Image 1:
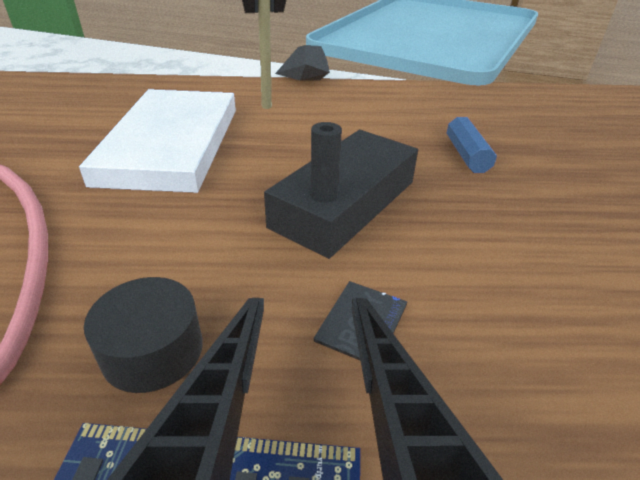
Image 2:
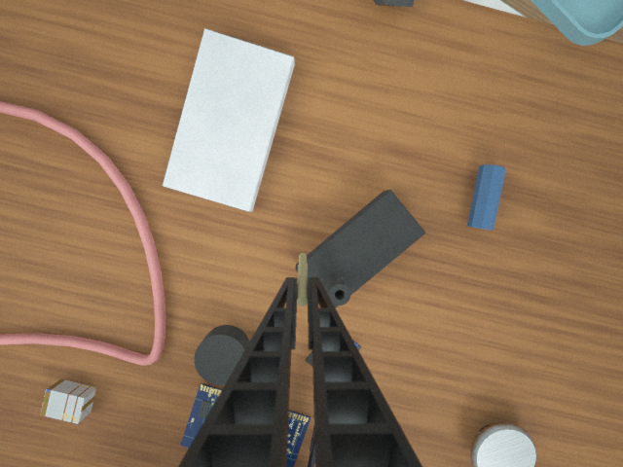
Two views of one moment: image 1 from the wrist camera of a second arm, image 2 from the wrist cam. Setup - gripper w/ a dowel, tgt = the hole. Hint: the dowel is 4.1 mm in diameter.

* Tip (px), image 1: (266, 106)
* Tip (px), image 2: (302, 256)
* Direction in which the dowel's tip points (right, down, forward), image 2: [-0.02, -0.25, 0.97]
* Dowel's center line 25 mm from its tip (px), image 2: (302, 273)
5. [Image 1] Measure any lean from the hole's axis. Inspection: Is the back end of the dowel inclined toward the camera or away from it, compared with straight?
The back end is inclined 10° toward the camera.
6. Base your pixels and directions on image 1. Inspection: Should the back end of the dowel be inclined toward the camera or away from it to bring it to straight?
The back end should be inclined 10° away from the camera.
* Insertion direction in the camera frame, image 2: [-0.02, -0.07, 1.00]
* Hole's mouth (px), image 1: (326, 128)
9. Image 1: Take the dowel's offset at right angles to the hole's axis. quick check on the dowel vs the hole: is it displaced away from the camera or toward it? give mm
away from the camera, 17 mm
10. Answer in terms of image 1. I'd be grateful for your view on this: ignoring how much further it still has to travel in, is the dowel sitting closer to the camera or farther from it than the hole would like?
farther
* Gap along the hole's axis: 2 mm
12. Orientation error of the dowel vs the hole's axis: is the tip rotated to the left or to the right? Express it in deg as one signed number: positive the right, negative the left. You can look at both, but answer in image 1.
-2
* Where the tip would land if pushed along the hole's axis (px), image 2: (302, 256)
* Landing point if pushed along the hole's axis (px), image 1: (266, 110)
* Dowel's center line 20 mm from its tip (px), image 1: (265, 59)
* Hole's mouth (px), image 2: (339, 294)
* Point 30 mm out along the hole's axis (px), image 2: (346, 311)
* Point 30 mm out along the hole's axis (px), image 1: (329, 46)
